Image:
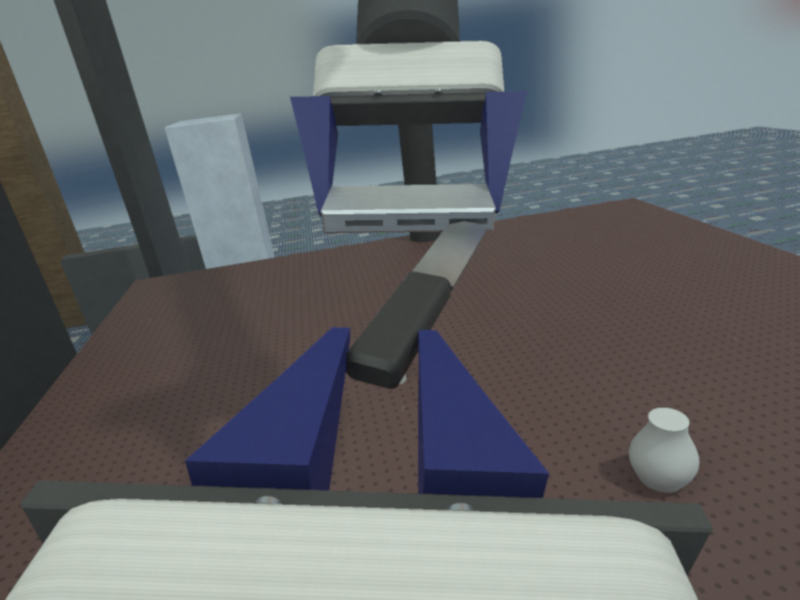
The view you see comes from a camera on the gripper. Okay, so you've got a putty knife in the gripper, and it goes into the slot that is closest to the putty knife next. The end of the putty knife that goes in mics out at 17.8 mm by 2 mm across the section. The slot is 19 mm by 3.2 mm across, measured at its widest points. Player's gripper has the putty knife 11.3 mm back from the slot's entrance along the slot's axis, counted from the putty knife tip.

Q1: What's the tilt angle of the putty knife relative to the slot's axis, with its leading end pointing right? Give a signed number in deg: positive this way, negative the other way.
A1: 19
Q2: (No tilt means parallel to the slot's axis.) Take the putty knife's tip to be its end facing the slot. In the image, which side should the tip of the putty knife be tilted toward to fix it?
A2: Left
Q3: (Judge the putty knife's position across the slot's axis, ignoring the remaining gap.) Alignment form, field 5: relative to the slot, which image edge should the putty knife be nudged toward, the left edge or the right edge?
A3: Left edge
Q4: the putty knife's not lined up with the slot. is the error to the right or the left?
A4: to the right
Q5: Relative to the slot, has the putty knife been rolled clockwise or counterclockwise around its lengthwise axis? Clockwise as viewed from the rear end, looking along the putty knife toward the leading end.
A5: Clockwise
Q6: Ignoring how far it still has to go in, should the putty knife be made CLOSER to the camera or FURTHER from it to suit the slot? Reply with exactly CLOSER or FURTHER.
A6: FURTHER
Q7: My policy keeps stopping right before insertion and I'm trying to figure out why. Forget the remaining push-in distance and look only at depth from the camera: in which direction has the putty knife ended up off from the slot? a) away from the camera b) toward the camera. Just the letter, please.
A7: b
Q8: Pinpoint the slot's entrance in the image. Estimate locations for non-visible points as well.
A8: (468, 221)
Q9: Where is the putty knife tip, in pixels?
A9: (470, 223)
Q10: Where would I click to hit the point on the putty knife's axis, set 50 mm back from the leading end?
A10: (440, 269)
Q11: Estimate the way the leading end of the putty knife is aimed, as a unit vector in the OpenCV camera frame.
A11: [0.35, -0.49, 0.80]
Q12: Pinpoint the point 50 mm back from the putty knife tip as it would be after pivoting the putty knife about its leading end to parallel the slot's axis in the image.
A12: (483, 272)
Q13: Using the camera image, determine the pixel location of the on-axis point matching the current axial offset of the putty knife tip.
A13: (470, 230)
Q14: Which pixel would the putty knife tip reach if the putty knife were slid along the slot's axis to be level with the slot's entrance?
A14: (468, 214)
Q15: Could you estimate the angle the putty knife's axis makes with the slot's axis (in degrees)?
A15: 19°
